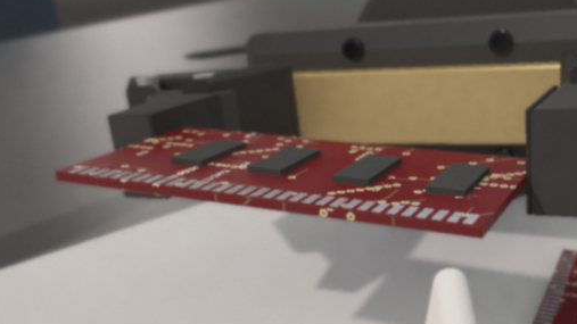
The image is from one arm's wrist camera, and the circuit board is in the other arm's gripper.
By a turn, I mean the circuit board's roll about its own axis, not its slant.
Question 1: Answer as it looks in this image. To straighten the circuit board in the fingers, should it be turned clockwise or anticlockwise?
Anticlockwise
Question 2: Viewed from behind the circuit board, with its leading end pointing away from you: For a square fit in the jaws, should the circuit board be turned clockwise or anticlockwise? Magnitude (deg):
Clockwise, 5°
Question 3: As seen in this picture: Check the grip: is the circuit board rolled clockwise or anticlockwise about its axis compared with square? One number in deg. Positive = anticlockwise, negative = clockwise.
-5
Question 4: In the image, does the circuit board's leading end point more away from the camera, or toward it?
Toward
